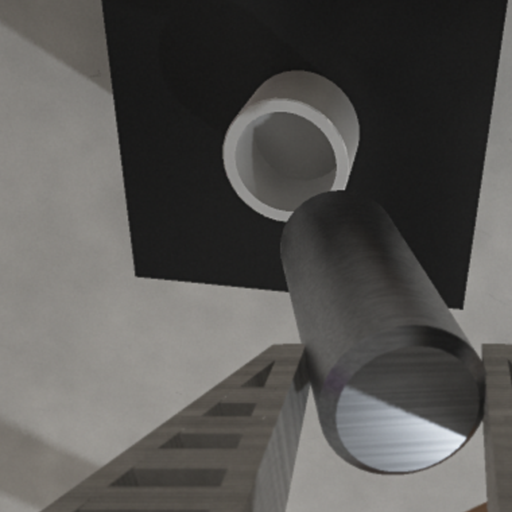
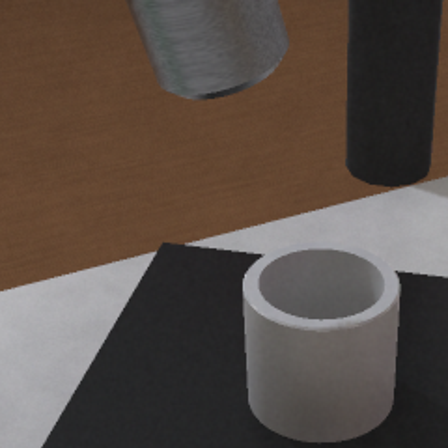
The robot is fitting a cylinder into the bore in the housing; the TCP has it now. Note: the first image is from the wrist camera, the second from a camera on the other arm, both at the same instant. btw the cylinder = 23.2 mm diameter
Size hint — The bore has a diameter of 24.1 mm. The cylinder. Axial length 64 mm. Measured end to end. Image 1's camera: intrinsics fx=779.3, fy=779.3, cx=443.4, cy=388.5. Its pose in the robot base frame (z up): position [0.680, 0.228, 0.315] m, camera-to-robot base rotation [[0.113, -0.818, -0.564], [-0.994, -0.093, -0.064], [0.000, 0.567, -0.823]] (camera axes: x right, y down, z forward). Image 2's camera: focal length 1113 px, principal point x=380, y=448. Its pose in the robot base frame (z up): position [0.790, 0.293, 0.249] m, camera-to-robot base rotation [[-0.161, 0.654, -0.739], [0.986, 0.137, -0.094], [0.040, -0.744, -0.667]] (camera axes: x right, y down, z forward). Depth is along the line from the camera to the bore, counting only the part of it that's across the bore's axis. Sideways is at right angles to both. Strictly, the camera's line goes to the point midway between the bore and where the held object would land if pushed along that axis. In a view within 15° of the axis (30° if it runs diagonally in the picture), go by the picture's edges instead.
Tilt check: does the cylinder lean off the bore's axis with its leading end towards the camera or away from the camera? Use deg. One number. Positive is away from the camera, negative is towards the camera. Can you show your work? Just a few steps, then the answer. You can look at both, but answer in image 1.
Leading end at x=338, y=244
50 mm back along its center line: x=387, y=361
If it were straight, that would be at x=300, y=386
The difference has a component of 47.8 px towards the camera
At about 5.71 px/mm, that's 47.8 / 5.71 = 8.4 mm
Its tail end leans asin(8.4 / 50) = 10° that way, so its leading end points away from the camera
Answer: 10

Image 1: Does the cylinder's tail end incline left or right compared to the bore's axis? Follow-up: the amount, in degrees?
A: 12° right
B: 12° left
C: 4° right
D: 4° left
A
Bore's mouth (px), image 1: x=286, y=163
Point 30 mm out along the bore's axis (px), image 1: x=261, y=211
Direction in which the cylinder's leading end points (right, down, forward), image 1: [-0.26, -0.49, 0.83]
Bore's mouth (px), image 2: x=321, y=282
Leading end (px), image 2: x=226, y=69
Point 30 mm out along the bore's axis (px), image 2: x=322, y=136
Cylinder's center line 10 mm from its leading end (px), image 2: x=207, y=13
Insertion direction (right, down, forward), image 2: [-0.04, 0.74, 0.67]
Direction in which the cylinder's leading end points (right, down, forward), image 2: [0.22, 0.69, 0.69]
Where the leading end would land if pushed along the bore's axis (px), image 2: x=237, y=267
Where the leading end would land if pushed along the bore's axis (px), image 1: x=356, y=177

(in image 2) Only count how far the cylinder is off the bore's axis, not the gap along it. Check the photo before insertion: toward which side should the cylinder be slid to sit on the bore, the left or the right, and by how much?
The right, 16.0 mm
